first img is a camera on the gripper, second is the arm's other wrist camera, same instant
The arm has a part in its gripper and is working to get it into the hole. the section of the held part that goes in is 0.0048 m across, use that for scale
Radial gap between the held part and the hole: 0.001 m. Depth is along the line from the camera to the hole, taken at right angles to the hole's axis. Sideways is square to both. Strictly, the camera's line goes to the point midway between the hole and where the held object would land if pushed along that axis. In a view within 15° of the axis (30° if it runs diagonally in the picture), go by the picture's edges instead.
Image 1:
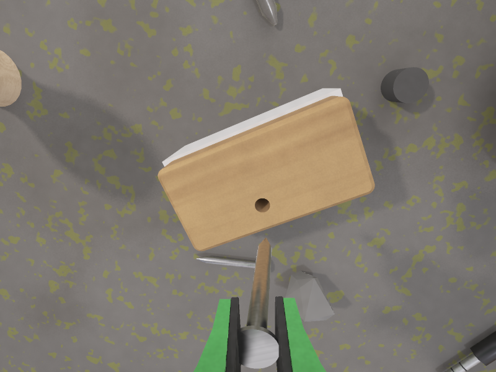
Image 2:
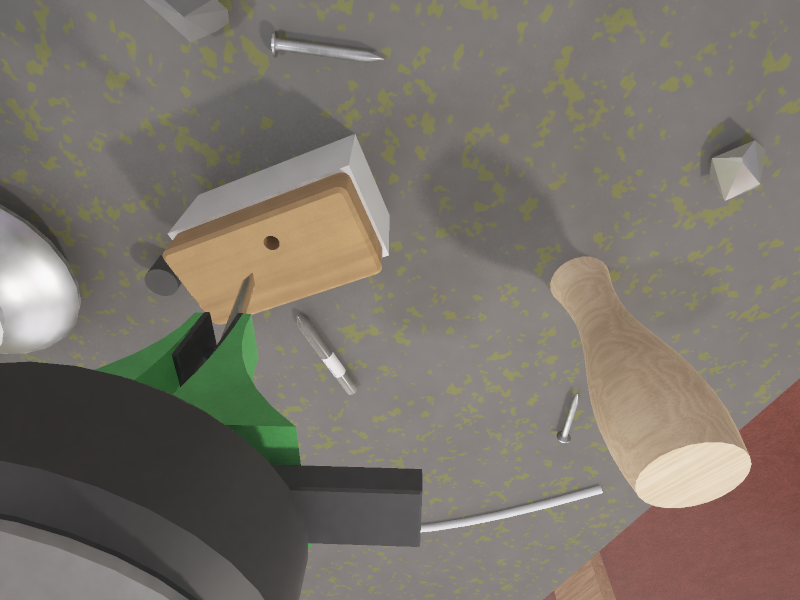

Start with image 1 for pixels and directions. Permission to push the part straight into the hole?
No. Tilt the part's back end 3° right, pivoting on its tip. Move the part 1.6 mm left and 1.9 mm towards the camera. Then guide it straight in.
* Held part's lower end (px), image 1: [265, 238]
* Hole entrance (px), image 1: [262, 205]
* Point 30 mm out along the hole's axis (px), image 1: [261, 237]
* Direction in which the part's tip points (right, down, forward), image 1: [0.11, -0.32, 0.94]
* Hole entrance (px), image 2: [271, 243]
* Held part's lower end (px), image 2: [252, 273]
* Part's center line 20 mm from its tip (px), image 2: [241, 304]
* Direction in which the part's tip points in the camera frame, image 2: [-0.06, -0.58, 0.81]
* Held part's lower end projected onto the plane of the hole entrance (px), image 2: [267, 238]
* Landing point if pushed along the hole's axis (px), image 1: [265, 209]
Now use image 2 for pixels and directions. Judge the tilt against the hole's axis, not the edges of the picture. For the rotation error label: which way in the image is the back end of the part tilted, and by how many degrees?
Right, 2°
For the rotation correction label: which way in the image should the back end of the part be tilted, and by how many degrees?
Left, 2°
